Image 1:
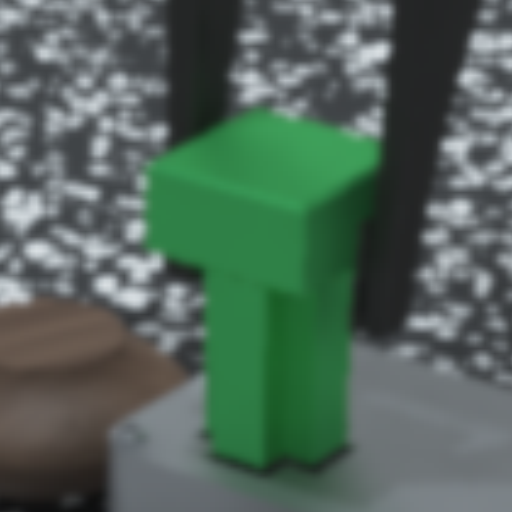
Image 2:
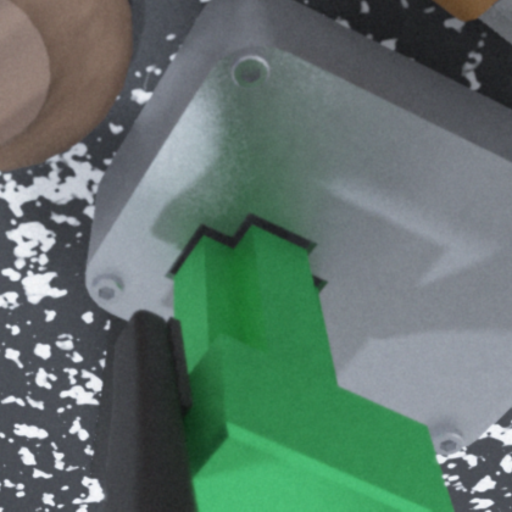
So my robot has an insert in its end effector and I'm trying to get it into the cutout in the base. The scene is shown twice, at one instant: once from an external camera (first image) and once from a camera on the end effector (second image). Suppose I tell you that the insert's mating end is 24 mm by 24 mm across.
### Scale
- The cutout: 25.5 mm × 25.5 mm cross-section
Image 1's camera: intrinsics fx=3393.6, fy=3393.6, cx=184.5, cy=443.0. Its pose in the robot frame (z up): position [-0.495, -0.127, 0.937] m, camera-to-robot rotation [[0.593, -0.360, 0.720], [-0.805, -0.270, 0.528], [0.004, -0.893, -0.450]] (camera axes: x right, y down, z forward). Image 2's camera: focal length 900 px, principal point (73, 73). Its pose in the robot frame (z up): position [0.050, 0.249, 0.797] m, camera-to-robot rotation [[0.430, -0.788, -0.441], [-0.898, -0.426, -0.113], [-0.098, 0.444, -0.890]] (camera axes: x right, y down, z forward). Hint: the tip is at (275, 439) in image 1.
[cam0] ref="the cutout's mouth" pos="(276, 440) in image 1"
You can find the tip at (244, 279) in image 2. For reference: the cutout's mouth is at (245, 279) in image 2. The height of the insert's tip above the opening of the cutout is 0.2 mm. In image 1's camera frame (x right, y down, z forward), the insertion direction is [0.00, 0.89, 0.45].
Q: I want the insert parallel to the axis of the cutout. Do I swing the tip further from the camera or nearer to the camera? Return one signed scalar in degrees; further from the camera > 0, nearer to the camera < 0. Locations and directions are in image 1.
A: 0
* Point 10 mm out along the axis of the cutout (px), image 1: (277, 391)
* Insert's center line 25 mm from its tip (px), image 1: (277, 314)
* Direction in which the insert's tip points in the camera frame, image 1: [0.00, 0.89, 0.46]
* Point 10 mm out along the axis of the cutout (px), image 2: (249, 315)
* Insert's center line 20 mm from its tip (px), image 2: (253, 357)
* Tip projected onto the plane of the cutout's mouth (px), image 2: (244, 278)
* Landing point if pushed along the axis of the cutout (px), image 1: (275, 440)
